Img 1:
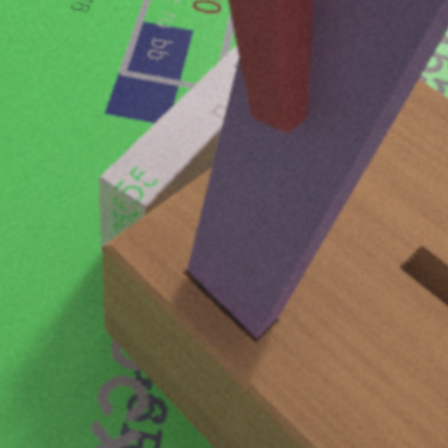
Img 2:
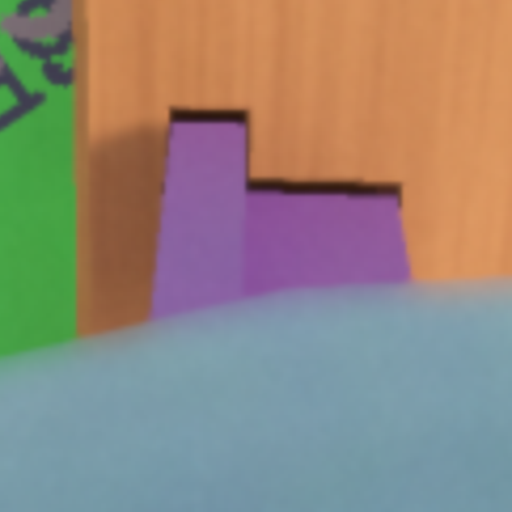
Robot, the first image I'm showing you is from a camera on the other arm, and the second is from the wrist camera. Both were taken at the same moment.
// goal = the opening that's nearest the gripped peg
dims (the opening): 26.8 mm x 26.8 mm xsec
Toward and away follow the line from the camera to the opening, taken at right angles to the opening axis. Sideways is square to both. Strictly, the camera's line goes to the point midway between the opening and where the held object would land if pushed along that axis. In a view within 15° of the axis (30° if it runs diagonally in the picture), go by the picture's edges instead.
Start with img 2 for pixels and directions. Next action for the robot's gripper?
It's lined up and straight, so push it straight in.
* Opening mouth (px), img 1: (252, 277)
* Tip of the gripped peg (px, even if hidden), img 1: (253, 276)
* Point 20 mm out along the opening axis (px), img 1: (266, 238)
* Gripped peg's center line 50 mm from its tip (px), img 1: (301, 166)
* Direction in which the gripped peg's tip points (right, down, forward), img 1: [-0.05, 0.52, 0.85]
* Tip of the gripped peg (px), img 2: (281, 227)
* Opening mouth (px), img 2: (281, 223)
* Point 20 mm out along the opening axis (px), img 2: (286, 294)
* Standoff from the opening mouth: 0.6 mm
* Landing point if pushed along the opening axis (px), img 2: (281, 225)
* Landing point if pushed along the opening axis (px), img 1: (252, 277)

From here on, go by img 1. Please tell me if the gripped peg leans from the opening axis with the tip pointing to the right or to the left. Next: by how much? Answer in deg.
Left, 1.5°
